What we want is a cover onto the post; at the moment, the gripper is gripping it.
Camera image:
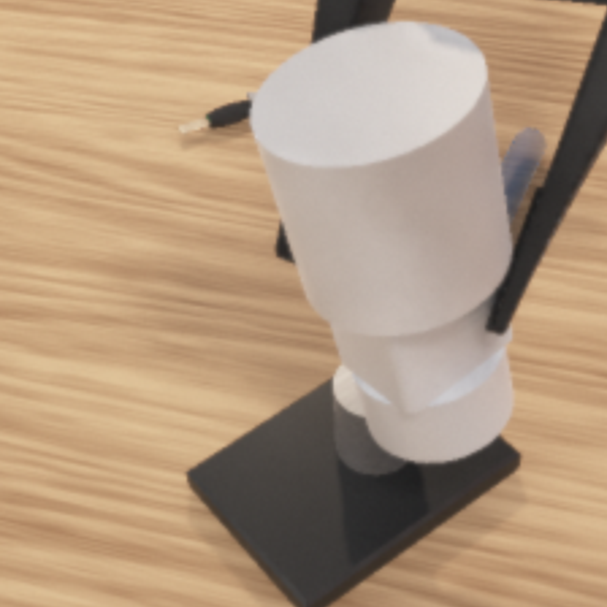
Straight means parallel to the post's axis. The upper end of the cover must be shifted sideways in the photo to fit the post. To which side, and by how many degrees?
Right, 11.3°
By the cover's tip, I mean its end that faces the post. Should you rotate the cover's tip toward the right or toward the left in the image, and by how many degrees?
Toward the left, 11.3°
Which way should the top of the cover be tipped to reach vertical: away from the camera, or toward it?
toward
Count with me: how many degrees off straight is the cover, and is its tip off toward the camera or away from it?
4.2 degrees, toward the camera.
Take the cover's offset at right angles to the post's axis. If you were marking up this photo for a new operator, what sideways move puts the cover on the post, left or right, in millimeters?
Left, 12.8 mm
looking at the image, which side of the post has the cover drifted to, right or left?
right
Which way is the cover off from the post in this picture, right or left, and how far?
Right, 12.8 mm
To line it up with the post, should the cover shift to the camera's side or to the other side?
the other side
